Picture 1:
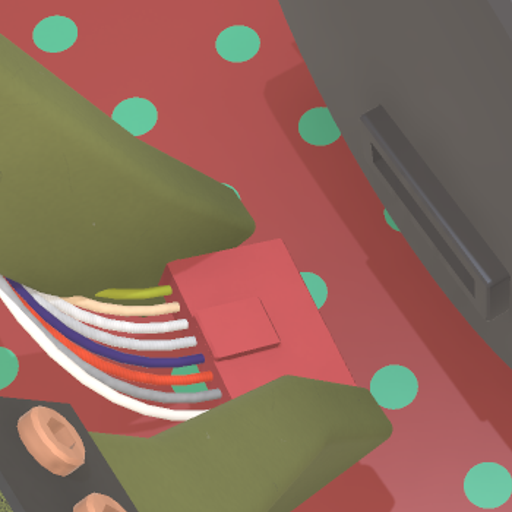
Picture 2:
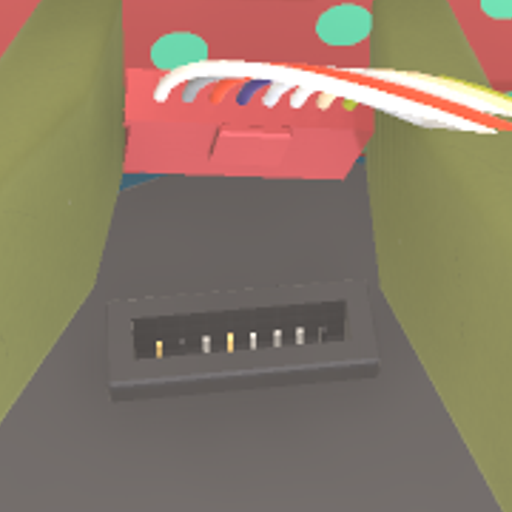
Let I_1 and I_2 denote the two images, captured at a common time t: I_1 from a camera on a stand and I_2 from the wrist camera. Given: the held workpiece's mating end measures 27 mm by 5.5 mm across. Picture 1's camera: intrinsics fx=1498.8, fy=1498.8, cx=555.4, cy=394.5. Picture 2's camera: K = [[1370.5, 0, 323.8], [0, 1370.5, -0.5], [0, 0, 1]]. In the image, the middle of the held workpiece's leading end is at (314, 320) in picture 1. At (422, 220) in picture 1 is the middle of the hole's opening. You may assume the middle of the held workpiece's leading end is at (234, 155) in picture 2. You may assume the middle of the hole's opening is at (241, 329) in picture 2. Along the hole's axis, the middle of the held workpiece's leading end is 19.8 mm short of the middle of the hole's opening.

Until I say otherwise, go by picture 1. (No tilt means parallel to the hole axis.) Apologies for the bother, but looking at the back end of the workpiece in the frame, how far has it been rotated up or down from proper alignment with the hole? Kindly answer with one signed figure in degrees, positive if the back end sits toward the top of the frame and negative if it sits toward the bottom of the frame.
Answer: +15°
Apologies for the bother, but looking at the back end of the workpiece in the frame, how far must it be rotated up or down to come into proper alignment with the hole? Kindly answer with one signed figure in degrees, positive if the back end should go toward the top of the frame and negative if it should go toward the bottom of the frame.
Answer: -15°
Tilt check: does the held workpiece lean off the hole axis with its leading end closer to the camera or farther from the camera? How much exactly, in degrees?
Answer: farther, 19 deg
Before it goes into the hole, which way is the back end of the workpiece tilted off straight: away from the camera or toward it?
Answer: The back end is tilted 19° toward the camera.
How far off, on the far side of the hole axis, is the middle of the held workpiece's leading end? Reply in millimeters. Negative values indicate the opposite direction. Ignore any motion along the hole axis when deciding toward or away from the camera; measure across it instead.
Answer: 11
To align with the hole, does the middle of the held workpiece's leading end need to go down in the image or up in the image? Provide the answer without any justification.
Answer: up
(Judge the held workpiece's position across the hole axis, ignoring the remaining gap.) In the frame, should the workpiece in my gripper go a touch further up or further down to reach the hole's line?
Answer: up
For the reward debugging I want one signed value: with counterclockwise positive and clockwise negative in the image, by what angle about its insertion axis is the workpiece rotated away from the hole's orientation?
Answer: -4°
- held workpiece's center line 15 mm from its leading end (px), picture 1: (224, 342)
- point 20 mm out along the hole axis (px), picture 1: (306, 288)
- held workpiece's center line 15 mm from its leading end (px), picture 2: (250, 112)
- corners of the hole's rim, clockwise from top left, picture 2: (131, 318), (346, 300), (352, 339), (132, 359)
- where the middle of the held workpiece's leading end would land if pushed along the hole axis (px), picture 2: (236, 254)
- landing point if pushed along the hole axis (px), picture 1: (424, 255)
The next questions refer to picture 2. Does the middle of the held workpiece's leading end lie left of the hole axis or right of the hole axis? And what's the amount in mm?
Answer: left, 1 mm
